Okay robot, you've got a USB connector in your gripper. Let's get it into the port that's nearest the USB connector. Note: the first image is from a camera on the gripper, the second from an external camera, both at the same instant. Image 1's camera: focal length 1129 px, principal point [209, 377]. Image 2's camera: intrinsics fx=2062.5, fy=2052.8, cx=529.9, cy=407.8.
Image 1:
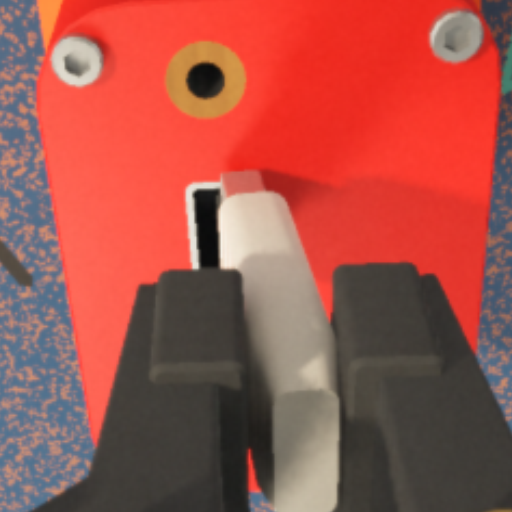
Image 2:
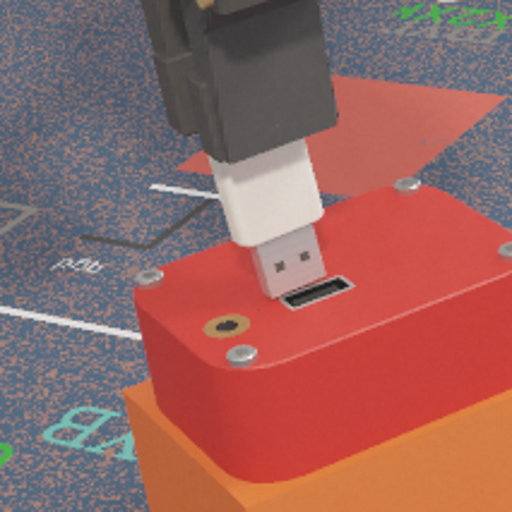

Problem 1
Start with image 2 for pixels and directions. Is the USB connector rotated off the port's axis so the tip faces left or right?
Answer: Right
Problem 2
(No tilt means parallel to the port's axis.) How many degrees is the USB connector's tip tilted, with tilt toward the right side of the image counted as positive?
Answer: 5°
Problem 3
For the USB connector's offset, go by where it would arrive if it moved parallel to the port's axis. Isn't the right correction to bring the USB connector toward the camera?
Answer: Yes
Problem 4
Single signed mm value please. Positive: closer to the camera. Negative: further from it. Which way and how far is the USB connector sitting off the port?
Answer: -2
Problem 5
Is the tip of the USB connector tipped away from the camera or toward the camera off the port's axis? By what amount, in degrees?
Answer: Toward, 4°
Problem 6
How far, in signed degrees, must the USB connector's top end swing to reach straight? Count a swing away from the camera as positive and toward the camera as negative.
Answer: -4°
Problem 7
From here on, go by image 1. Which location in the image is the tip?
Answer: [240, 218]
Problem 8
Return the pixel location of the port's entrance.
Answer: [216, 235]
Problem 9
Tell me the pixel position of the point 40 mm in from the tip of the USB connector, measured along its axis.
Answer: [295, 417]
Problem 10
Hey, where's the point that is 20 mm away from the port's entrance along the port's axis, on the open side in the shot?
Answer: [217, 331]
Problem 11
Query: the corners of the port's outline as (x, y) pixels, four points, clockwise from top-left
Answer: [192, 189], [234, 186], [240, 278], [199, 280]
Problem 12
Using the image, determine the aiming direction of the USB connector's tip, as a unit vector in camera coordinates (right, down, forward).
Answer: [-0.09, -0.55, 0.83]
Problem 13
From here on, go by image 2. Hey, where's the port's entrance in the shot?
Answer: [316, 292]
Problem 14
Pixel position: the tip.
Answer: [294, 284]
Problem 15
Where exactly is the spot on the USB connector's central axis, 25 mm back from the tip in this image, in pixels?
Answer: [261, 165]
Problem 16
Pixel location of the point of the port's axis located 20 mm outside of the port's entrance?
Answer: [301, 198]
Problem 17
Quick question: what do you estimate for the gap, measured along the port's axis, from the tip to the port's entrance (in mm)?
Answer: 2 mm
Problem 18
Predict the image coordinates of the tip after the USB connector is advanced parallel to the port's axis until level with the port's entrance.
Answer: [296, 292]
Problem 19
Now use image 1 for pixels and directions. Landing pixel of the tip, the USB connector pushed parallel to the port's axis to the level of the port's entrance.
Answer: [240, 212]
